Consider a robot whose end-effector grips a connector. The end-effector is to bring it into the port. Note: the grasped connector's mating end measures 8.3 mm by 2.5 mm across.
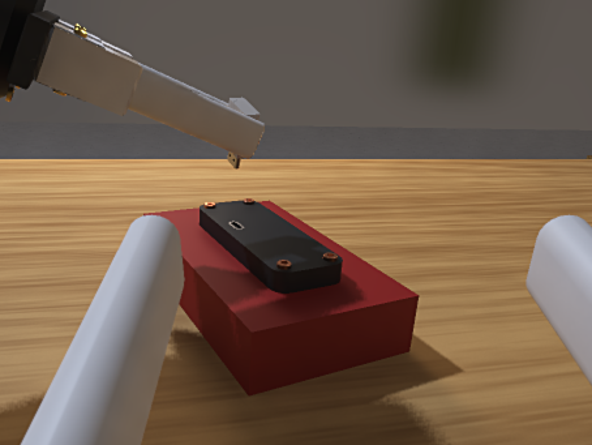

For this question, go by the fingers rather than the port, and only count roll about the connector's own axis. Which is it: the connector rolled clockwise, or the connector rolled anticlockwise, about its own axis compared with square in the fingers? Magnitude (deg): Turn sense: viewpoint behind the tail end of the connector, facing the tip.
Unclear from this view: probably between 11 deg anticlockwise and 43 deg anticlockwise. A closer look or another angle would help.
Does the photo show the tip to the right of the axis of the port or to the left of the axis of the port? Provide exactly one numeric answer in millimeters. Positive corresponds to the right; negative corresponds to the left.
-2.3
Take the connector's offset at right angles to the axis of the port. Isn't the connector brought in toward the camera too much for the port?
Yes
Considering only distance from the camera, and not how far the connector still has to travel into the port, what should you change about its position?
Move it farther from the camera
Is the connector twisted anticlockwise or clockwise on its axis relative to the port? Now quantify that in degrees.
Can't tell exactly from this view: somewhere between 1 deg clockwise and 31 deg anticlockwise. A closer look or another angle would help.
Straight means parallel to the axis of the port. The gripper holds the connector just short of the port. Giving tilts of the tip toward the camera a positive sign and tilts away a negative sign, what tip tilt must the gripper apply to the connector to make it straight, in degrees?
+16°
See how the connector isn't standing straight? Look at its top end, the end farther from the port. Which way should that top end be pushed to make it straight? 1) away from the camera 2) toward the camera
1
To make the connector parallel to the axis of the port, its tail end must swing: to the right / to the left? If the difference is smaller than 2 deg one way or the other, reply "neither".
Left
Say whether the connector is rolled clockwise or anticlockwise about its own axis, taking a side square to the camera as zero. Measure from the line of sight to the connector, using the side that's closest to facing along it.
Anticlockwise
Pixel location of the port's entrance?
(236, 225)
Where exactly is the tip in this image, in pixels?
(233, 164)
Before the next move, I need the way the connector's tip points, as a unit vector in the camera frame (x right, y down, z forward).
[-0.22, 0.77, 0.60]
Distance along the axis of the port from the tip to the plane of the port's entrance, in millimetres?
29.5 mm
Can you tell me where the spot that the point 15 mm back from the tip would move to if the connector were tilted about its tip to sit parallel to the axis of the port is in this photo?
(234, 129)
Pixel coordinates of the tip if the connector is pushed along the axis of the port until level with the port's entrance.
(231, 228)
